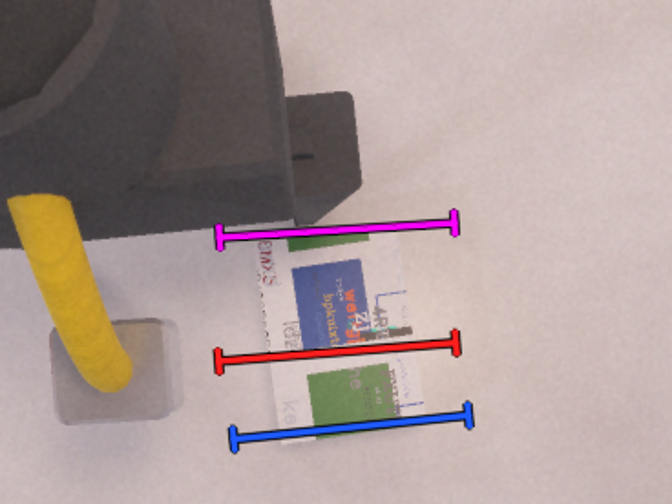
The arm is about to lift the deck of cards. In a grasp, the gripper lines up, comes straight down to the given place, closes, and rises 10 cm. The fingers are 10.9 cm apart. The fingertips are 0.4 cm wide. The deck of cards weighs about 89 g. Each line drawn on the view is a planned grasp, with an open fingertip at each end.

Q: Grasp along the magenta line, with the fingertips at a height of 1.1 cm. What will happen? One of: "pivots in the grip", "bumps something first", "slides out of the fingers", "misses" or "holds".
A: slides out of the fingers
